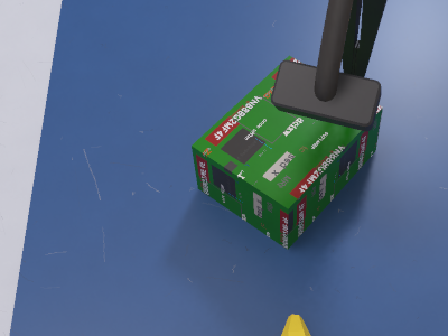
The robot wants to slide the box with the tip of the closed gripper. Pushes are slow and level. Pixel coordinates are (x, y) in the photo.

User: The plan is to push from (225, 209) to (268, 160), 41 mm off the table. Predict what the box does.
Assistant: It slides along with almost no turn.
